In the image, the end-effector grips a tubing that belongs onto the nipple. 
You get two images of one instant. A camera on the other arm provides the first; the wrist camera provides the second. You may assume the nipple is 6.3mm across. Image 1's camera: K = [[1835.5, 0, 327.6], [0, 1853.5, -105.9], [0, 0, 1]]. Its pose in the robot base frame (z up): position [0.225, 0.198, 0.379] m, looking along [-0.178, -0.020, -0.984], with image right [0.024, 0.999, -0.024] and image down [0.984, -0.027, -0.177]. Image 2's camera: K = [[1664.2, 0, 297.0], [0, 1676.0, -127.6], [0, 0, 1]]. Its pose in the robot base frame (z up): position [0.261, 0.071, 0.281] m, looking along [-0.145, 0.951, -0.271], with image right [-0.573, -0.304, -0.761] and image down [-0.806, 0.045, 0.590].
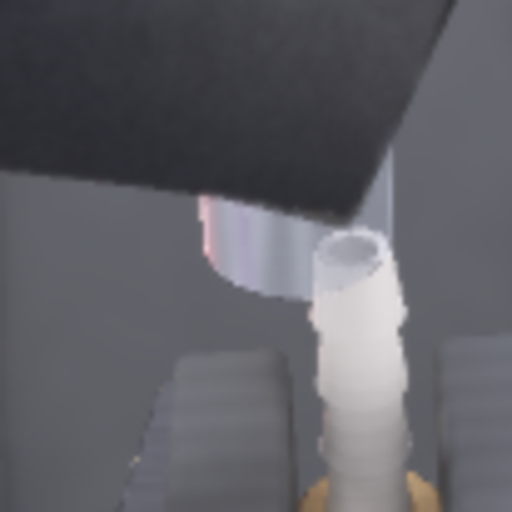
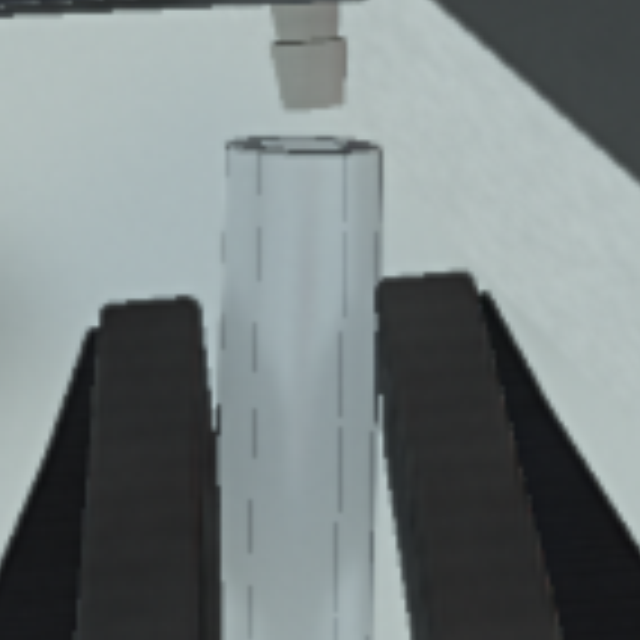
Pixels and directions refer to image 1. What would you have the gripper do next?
Tilt the tubing's tail end 6° to the far side, pivoting on its leading end. Move the tubing 3.6 mm right and 2.0 mm to the far side. Then slide it straight on.
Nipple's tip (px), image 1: [353, 249]
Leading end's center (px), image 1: [298, 238]
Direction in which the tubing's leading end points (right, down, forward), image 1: [0.02, 0.88, 0.47]
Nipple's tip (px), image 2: [313, 106]
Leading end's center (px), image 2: [303, 144]
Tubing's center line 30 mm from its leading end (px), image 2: [294, 545]
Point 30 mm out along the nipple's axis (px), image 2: [346, 494]
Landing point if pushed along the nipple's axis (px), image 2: [301, 112]
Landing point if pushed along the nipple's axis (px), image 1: [300, 270]

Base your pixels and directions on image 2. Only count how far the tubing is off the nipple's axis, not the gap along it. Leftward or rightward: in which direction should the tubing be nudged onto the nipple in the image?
Rightward

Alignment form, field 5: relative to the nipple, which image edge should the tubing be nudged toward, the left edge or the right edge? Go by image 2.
Right edge
